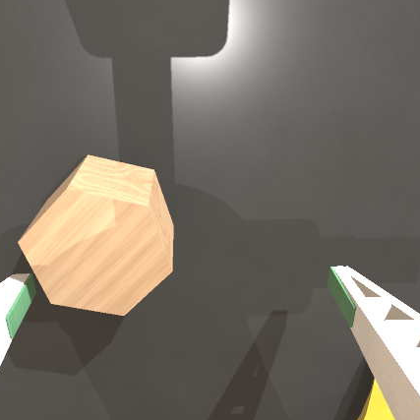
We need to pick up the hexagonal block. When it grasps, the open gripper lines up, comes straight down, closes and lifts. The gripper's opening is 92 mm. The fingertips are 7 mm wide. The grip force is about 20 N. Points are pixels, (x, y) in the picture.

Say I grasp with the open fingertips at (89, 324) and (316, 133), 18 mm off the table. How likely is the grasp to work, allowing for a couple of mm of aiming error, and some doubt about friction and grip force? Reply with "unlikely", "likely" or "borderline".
unlikely
